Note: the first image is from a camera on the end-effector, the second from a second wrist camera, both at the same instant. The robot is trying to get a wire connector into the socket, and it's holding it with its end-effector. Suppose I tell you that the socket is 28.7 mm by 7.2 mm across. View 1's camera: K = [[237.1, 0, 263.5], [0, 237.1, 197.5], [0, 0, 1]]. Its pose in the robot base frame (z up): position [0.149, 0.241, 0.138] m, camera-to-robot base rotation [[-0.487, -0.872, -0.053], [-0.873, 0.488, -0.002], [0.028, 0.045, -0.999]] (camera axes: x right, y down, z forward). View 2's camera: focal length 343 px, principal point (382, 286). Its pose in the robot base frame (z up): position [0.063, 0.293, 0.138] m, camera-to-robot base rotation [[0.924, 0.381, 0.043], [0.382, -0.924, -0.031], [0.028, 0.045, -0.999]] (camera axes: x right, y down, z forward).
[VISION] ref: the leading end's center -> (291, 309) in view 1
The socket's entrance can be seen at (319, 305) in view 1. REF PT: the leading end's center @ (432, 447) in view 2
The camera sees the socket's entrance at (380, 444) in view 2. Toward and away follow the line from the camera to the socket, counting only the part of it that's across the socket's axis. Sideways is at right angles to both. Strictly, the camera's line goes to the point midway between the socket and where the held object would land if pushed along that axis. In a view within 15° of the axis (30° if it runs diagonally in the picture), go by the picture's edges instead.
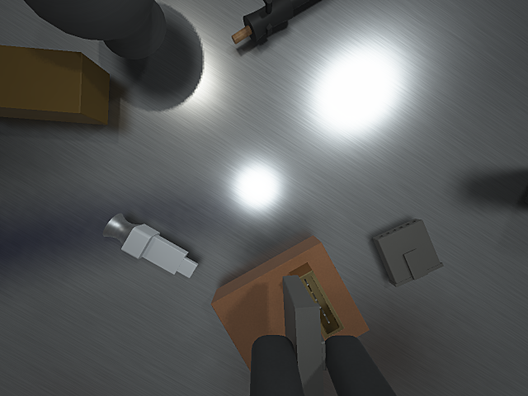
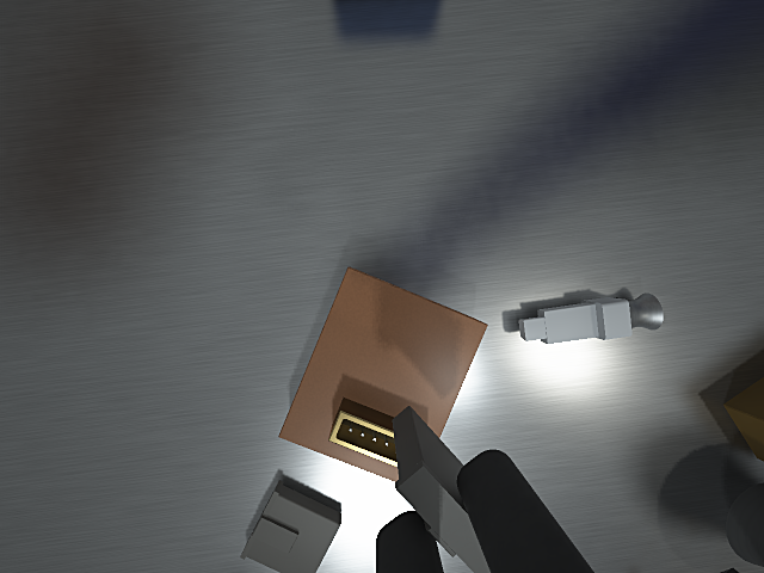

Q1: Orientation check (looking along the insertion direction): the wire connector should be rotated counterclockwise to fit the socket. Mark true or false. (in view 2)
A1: True

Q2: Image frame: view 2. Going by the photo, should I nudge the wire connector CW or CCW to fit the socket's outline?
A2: Nudge it 26.3° CCW.

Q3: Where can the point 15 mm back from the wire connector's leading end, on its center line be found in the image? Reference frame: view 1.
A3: (299, 329)

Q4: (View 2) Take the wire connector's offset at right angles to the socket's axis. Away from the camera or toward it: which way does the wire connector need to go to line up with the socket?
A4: away

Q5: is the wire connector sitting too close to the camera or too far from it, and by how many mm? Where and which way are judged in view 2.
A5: too close to the camera, 2.5 mm

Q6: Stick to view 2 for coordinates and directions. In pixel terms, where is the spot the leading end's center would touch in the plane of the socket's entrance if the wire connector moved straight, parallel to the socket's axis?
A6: (425, 427)

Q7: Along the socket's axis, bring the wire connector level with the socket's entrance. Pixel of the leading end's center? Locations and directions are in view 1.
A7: (288, 295)

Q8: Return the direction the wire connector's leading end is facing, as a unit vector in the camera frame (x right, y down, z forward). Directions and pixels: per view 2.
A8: [-0.03, -0.09, 1.00]

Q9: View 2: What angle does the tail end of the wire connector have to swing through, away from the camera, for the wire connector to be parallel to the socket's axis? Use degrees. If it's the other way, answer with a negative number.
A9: -2.5

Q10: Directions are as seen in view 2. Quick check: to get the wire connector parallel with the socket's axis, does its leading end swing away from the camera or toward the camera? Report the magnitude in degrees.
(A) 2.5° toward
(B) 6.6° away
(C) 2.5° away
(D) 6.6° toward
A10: C

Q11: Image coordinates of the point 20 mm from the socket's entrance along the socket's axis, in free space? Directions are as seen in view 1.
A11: (332, 331)

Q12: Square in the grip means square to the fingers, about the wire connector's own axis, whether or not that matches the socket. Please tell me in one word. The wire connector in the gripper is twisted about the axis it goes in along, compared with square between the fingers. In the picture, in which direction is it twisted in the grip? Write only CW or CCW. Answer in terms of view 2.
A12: CCW

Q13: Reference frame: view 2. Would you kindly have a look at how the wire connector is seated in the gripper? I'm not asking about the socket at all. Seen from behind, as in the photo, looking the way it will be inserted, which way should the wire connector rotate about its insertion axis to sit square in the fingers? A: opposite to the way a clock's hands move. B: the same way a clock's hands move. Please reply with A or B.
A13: B

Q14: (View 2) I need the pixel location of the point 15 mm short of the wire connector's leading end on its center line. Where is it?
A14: (443, 482)

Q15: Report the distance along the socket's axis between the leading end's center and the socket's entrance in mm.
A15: 12.5 mm
